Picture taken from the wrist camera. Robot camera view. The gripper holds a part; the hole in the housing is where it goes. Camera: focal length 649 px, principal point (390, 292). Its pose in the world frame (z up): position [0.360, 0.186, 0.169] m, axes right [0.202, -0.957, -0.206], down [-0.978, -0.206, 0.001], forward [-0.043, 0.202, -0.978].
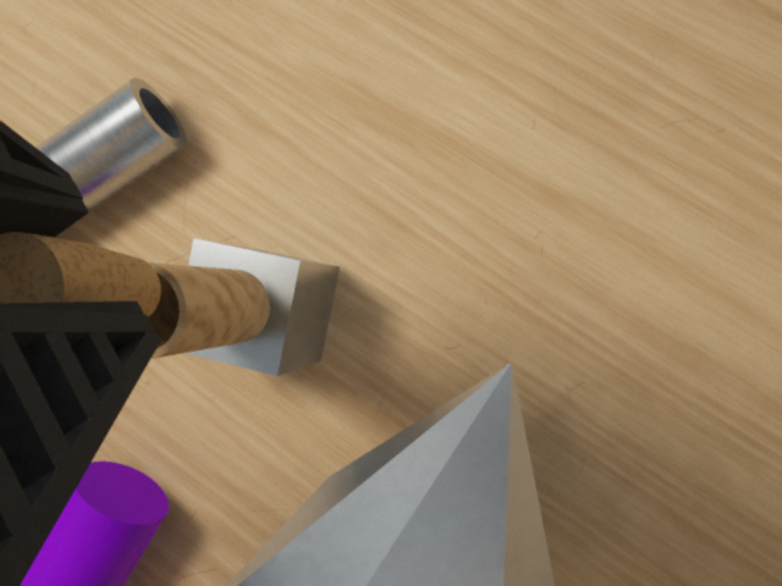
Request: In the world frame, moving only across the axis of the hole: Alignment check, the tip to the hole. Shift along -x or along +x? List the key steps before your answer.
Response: Move down in the image ≈ 3.6 mm, along [-0.97, -0.23, 0.00]
Move farther from the camera ≈ 0.9 mm, along [-0.23, 0.97, 0.00]
x: 3.6 × -0.97 + 0.9 × -0.23 = -3.7 mm
Final answer: -x
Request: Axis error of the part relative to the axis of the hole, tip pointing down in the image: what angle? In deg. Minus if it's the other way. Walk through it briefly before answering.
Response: Tip at (130, 290)
20 mm back along its center line: (42, 289)
If it were straight, that would be at (42, 289)
The difference has a component of 0.1 px up in the image
At about 7.36 px/mm, that's 0.1 / 7.36 = 0.0 mm
Its rear end leans asin(0.0 / 20) = 0° that way
Final answer: 0
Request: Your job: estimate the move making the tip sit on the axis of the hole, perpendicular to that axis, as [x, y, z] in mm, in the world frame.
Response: [-3.7, 0.0, 0.0]
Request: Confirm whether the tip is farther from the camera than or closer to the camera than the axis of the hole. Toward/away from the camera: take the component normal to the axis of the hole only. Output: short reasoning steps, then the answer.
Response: Tip at (130, 290), hole at (141, 310)
Gap along the axis ≈ 4.3 mm
Pushed straight in, it lands at (145, 290)
Its miss has a component of 4.4 px closer to the camera
Scale that way ≈ 5.21 px/mm
Offset = 4.4 / 5.21 = 0.8 mm
Final answer: closer
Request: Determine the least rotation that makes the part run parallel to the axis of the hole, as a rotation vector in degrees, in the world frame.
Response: [0, 0, 0]
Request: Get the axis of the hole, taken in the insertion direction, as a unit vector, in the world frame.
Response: [0.00, 0.00, -1.00]
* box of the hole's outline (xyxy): [105, 269, 179, 352]
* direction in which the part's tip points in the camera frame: [0.21, 0.00, 0.98]
